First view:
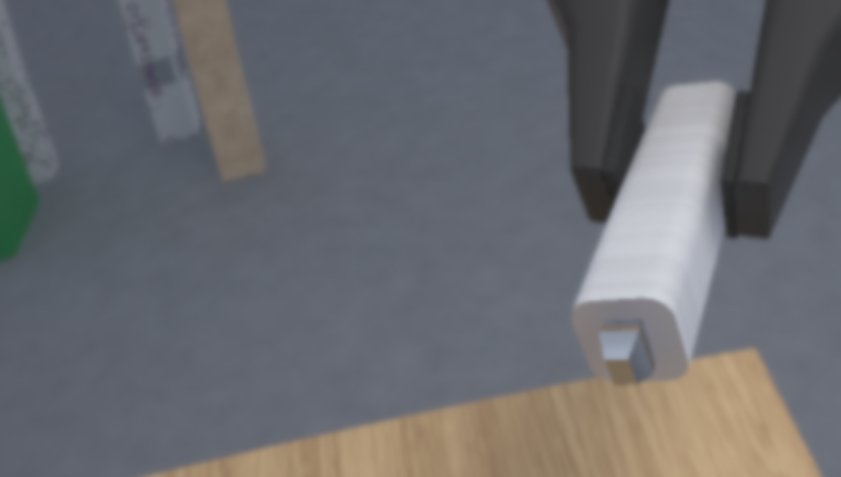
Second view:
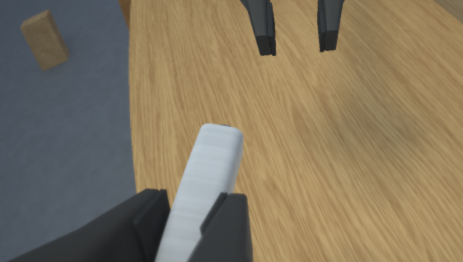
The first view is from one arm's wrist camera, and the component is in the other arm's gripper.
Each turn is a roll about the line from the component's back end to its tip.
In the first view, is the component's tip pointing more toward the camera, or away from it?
Toward

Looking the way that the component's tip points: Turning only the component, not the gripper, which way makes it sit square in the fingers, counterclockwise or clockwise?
Counterclockwise

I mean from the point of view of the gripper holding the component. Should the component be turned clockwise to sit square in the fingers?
No
